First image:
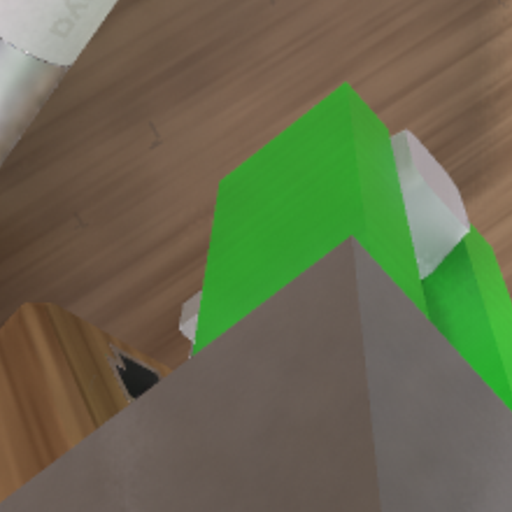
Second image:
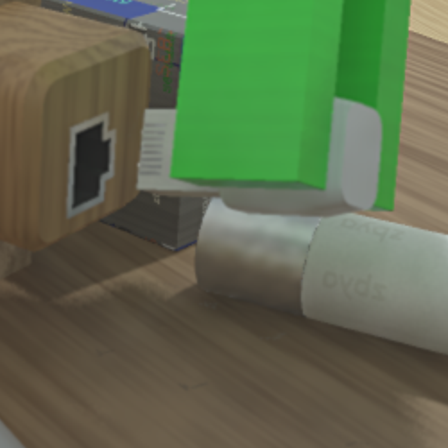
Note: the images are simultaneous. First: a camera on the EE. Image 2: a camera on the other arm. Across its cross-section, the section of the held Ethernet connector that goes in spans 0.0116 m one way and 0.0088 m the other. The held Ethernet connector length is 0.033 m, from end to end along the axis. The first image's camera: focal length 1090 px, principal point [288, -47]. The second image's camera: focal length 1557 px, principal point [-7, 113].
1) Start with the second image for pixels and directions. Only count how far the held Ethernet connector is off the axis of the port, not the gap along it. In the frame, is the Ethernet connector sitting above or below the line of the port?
Above
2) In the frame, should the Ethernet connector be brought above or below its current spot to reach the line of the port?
Below
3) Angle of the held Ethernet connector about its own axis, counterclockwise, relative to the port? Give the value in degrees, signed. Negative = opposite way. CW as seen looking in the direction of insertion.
-25.2
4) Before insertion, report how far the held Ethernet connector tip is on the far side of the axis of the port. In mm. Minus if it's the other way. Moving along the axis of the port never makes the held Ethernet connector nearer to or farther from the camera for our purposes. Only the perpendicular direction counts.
0
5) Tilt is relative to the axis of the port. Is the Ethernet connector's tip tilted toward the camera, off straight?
No.
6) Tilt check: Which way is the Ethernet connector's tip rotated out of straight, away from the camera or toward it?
The tip is rotated 6.0° away from the camera.
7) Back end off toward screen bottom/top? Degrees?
Toward screen top, 12.8°
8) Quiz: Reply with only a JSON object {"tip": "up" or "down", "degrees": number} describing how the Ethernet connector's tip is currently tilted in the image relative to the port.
{"tip": "down", "degrees": 12.8}
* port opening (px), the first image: [154, 397]
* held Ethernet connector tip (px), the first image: [210, 349]
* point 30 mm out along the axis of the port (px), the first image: [323, 210]
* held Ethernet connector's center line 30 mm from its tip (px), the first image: [412, 196]
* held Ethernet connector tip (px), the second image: [152, 152]
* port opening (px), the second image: [87, 165]
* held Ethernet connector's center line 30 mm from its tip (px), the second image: [338, 156]
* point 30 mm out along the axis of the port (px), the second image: [263, 219]
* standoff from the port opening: 10 mm
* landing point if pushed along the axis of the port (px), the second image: [97, 136]
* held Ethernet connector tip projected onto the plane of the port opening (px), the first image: [152, 413]
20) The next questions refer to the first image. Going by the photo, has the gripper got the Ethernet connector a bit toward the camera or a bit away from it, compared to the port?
A bit toward the camera, 4 mm.
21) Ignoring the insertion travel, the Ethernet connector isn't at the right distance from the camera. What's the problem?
It's too close to the camera.
